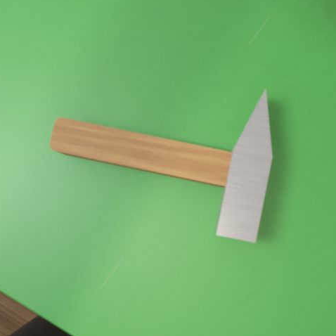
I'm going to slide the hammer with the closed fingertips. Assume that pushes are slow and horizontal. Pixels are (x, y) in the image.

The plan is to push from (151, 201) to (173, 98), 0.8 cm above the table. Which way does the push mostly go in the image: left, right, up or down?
up

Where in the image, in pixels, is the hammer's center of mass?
(237, 177)

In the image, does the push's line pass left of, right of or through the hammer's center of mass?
Left of it

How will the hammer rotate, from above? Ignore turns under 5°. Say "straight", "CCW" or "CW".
CW
